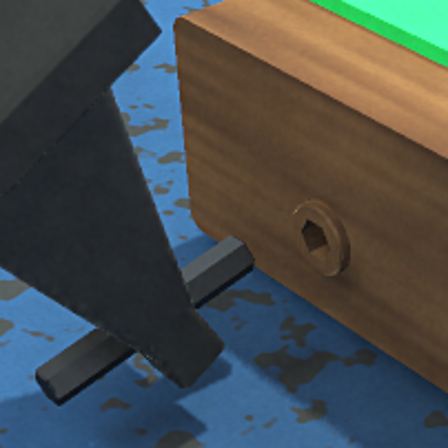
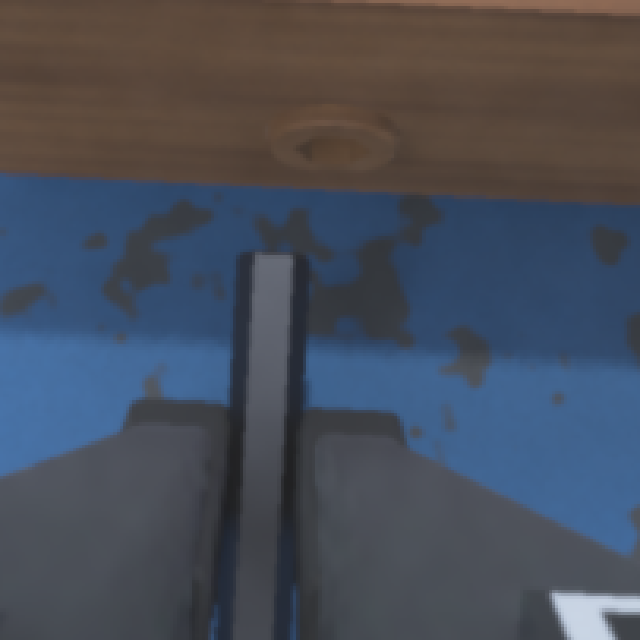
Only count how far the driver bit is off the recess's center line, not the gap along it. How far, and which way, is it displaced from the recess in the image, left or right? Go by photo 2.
4 mm left
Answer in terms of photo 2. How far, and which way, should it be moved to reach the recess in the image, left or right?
4 mm right
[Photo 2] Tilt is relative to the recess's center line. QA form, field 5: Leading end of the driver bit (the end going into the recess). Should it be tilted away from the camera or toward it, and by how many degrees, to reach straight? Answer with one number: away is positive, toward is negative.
12.4°
